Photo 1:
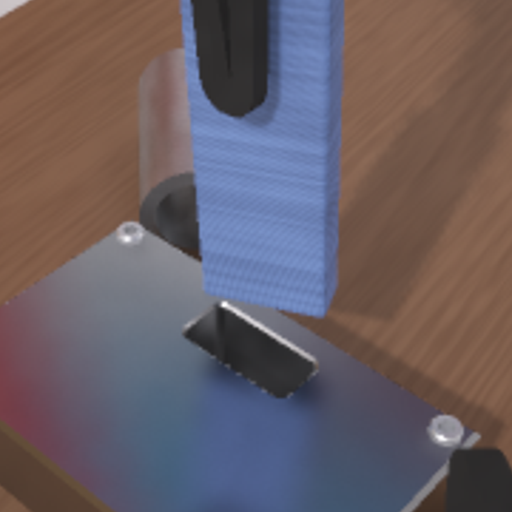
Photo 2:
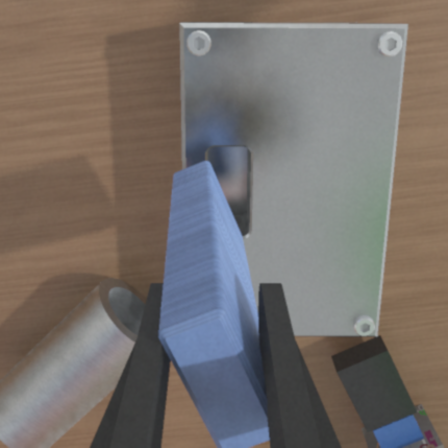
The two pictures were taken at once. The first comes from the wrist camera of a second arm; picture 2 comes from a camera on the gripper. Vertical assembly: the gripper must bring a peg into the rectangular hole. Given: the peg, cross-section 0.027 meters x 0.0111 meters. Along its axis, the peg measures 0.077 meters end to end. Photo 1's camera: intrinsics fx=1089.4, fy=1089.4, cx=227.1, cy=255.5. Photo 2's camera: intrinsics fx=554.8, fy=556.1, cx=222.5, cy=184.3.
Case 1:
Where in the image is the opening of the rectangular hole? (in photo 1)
[249, 348]
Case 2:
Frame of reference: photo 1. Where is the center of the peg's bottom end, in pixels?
[270, 292]
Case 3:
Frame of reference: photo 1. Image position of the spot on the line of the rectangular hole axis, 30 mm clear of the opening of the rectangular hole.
[254, 244]
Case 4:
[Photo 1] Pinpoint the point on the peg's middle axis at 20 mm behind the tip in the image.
[268, 220]
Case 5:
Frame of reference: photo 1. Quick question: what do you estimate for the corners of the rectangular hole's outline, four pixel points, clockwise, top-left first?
[180, 331], [220, 301], [320, 364], [281, 399]
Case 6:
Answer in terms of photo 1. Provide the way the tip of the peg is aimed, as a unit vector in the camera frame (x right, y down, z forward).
[0.05, 0.75, 0.66]
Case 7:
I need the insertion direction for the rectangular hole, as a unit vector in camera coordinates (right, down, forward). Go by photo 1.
[-0.02, 0.75, 0.66]
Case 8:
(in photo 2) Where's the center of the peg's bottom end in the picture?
[208, 206]
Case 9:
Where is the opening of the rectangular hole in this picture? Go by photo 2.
[229, 193]
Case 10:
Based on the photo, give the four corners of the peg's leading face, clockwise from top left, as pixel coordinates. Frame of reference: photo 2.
[177, 174], [206, 163], [238, 237], [210, 247]
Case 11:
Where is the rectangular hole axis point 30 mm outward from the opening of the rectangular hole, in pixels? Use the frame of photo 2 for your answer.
[231, 229]
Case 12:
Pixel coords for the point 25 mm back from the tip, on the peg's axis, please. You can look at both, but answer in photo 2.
[211, 244]
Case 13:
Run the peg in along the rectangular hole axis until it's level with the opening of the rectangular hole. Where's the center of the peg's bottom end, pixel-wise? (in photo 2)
[209, 193]
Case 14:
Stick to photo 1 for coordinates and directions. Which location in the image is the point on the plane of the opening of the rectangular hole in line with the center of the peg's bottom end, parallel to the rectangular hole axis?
[267, 333]
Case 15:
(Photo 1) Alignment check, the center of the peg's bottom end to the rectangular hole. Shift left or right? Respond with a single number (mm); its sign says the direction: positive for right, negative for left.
-3.9
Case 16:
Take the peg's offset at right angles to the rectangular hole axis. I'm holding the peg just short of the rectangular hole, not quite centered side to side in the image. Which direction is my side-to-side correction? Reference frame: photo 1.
Leftward.
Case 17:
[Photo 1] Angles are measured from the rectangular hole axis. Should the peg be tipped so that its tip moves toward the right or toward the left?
Its tip should move toward the left.
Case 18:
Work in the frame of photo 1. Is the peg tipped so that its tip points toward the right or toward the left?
Its tip points toward the right.
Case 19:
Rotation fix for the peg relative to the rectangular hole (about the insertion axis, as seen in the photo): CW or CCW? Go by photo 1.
CW
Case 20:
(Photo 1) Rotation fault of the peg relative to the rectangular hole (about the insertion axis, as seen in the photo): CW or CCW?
CCW
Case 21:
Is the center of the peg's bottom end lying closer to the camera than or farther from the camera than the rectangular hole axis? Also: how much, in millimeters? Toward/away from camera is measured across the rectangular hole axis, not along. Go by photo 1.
4.8 mm farther
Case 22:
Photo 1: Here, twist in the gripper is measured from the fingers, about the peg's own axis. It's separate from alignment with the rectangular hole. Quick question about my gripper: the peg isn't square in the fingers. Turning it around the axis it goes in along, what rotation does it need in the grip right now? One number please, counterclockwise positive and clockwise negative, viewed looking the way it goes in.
-22°
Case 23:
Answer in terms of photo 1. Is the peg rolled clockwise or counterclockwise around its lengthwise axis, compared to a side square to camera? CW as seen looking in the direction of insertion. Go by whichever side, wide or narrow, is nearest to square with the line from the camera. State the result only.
Clockwise
